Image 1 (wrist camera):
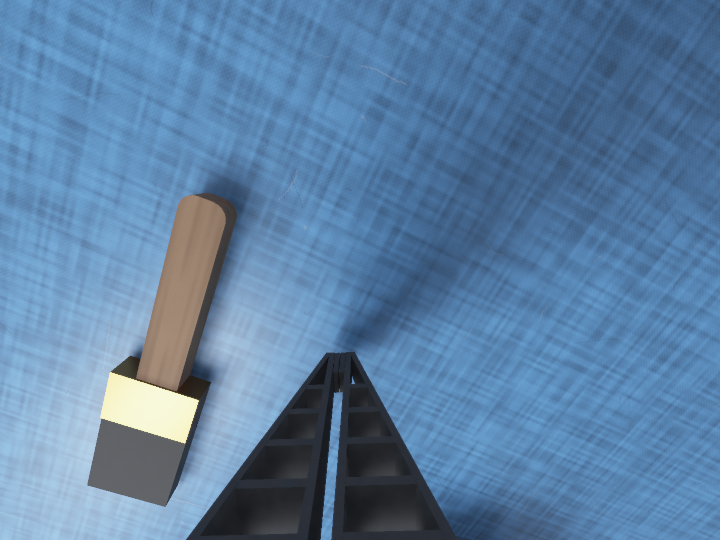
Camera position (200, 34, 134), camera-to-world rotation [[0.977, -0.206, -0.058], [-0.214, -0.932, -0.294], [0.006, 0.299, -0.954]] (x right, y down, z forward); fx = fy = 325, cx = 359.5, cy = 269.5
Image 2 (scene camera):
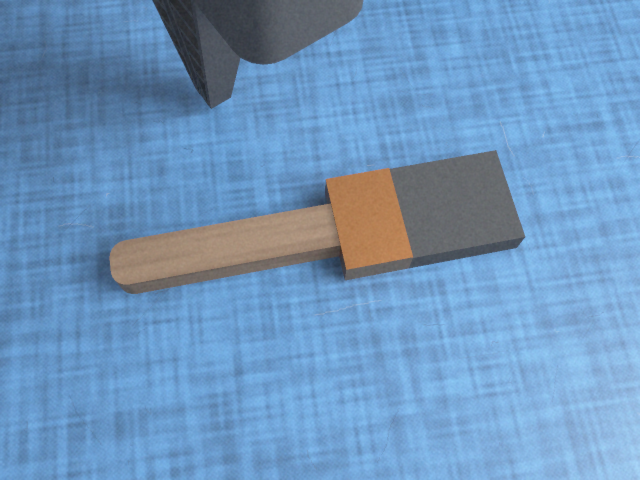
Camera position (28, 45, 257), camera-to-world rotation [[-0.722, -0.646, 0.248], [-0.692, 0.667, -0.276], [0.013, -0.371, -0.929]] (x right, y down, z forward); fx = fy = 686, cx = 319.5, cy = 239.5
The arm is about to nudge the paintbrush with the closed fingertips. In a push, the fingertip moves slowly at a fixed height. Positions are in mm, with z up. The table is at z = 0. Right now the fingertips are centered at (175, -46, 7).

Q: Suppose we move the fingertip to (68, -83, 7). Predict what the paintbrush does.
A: It slides, and turns clockwise by about 15° (seen from above).

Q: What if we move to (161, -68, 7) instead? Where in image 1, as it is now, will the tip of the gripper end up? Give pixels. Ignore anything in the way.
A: (322, 407)
